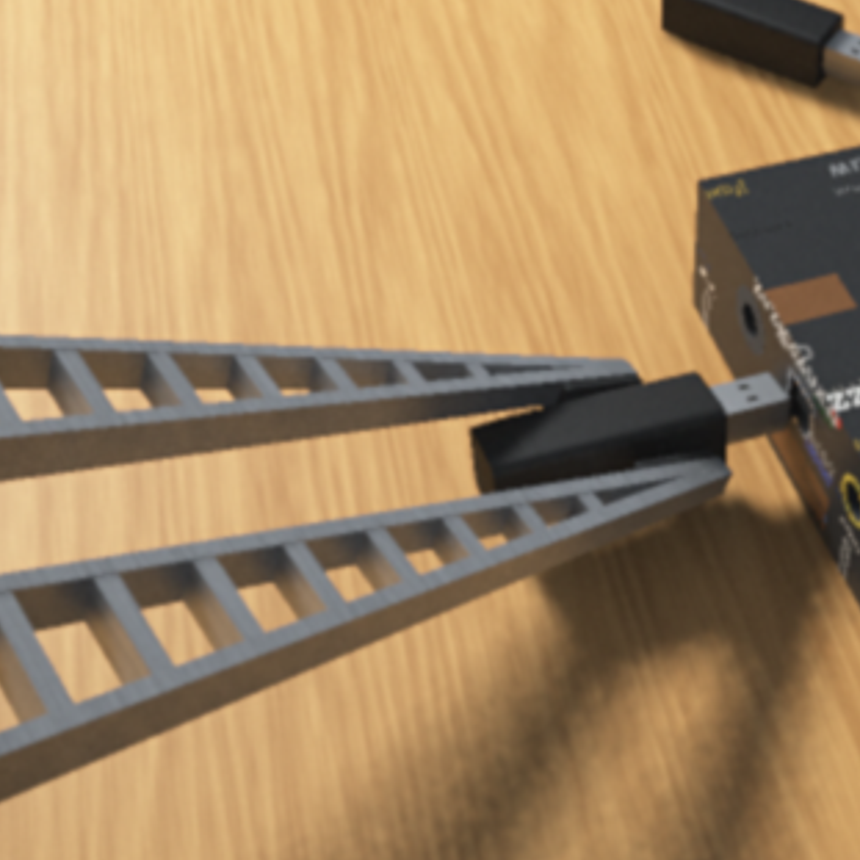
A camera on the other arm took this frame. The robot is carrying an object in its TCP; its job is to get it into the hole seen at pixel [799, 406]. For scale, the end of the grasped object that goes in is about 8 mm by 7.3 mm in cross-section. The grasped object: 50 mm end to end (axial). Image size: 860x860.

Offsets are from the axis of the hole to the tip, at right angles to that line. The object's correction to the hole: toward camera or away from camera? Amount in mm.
Toward camera, 7.9 mm.
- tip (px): (779, 403)
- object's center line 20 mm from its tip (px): (665, 431)
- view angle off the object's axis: 69°
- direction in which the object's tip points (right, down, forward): [0.90, -0.24, 0.36]
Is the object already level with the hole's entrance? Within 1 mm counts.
yes
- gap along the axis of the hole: 0.5 mm
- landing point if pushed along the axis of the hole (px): (782, 402)
